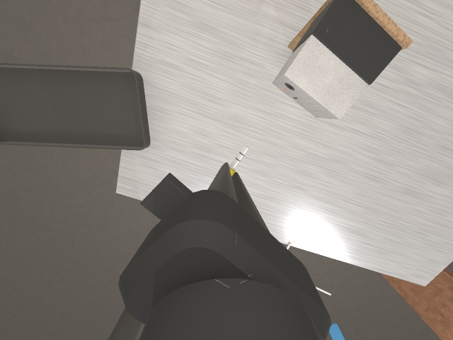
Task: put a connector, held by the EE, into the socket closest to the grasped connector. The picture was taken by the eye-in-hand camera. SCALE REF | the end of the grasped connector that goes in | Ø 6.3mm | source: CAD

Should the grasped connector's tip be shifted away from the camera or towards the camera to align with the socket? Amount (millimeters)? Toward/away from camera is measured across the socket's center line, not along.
Unclear from this view: somewhere between 3 mm towards and 10 mm away. A closer look or another angle would help.

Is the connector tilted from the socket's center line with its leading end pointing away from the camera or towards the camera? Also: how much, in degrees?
0 deg

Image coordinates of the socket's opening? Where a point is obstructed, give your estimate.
(289, 86)

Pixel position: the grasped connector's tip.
(247, 146)

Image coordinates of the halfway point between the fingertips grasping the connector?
(229, 169)

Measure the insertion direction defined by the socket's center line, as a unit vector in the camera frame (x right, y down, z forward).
[0.55, -0.78, -0.29]

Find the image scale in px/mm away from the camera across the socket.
0.3

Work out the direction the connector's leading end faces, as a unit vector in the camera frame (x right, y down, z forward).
[0.56, -0.78, -0.30]

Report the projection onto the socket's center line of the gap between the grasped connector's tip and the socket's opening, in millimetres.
68 mm

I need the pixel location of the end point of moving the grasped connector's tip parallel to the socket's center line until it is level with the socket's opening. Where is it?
(289, 86)

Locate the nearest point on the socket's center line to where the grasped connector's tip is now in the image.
(247, 146)
